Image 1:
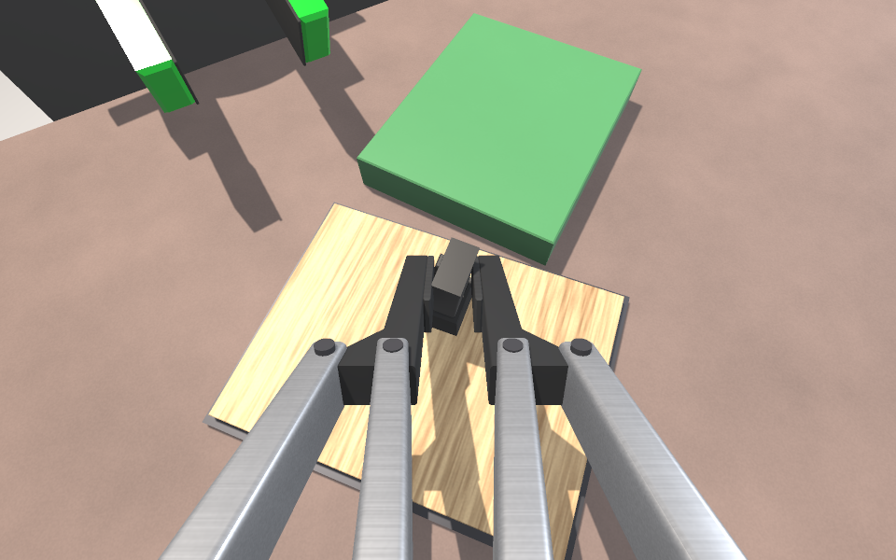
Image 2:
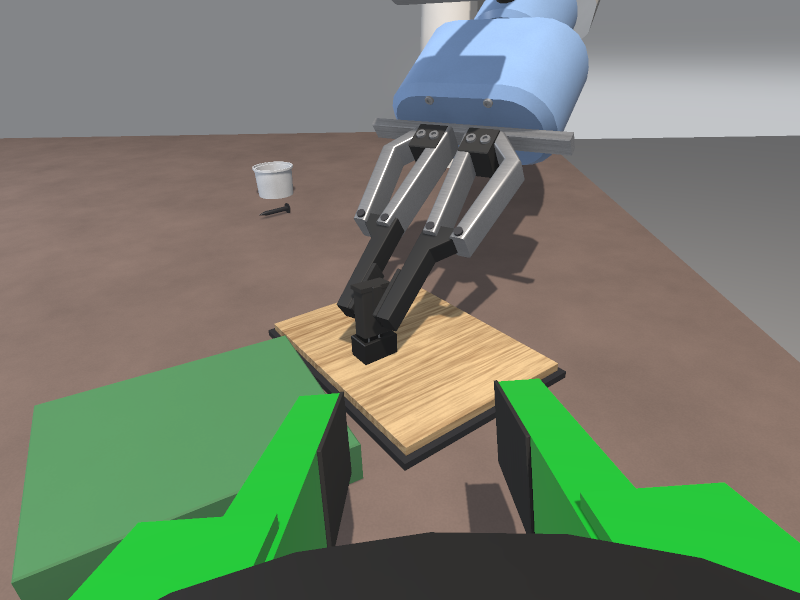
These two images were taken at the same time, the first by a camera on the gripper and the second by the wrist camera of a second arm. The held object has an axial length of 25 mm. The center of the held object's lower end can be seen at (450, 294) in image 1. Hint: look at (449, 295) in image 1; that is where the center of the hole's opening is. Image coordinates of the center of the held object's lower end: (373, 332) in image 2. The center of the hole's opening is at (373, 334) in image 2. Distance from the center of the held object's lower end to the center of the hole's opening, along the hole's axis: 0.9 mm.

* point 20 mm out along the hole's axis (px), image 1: (449, 268)
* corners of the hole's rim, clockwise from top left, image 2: (355, 335), (381, 325), (392, 332), (365, 343)
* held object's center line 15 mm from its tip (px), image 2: (371, 303)
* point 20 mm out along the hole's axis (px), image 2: (371, 297)
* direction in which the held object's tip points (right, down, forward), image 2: [0.03, 0.93, 0.36]
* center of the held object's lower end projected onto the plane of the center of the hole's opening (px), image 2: (373, 334)
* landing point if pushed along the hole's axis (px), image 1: (450, 295)
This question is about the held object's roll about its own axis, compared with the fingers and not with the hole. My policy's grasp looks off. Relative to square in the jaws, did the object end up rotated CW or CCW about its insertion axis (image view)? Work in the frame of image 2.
CW
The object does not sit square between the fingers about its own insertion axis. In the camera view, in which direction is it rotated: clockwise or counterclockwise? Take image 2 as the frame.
Clockwise
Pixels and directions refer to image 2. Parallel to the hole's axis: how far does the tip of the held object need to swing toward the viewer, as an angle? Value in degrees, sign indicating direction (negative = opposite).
-6.8
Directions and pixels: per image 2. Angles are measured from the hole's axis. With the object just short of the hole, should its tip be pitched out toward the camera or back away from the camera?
Back away from the camera
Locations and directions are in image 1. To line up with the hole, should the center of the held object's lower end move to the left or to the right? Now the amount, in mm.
0.2 mm left
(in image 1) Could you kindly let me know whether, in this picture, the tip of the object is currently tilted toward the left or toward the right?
The tip is tilted toward the left.
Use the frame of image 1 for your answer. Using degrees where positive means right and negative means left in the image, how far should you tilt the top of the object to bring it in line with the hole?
-3.9°
